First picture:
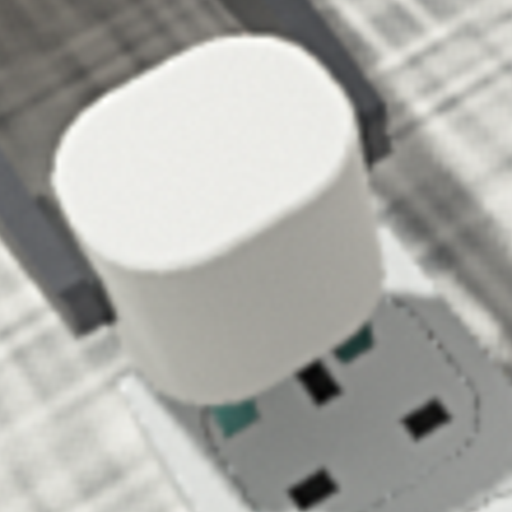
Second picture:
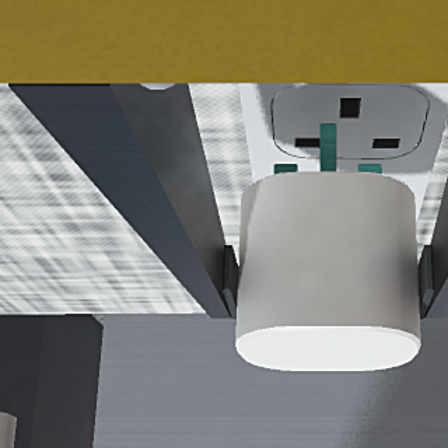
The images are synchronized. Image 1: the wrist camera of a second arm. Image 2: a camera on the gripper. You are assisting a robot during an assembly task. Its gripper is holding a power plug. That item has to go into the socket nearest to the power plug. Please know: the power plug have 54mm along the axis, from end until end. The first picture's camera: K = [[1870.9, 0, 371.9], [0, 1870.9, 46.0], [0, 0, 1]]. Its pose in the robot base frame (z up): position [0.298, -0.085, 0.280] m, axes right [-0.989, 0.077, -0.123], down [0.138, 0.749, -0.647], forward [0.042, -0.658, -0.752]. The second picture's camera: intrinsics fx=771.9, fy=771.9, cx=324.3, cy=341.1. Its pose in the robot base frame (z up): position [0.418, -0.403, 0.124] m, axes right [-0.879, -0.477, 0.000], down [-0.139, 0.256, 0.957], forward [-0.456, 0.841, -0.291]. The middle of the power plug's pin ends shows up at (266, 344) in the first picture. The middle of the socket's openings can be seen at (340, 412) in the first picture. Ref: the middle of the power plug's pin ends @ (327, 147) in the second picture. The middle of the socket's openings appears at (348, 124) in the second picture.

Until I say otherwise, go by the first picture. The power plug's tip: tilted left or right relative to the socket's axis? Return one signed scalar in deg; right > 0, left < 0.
0

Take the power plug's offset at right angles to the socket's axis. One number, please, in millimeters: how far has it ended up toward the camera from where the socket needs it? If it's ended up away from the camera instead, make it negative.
-8.3 mm

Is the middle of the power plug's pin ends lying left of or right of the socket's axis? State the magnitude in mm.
8.6 mm left

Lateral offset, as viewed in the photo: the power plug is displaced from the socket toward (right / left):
Left

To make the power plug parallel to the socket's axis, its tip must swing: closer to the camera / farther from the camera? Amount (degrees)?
0°

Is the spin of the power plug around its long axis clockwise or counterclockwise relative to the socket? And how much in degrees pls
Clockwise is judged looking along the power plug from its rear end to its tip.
1° counterclockwise
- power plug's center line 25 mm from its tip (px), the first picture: (239, 258)
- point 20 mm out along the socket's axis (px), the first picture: (323, 349)
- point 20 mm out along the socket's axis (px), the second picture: (349, 190)
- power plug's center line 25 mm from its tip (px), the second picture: (328, 238)
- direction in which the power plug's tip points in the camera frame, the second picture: [0.00, -0.96, 0.29]
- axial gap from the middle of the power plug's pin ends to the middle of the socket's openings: 13.4 mm
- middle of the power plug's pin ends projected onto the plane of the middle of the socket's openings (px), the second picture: (327, 101)
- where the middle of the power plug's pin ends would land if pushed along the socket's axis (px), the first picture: (279, 386)
